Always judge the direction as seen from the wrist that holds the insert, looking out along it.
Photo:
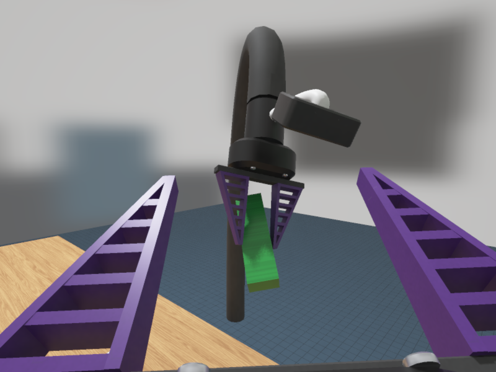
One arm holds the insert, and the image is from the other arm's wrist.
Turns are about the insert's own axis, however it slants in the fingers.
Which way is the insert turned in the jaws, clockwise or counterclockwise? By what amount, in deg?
30° clockwise
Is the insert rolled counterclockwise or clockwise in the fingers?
Clockwise
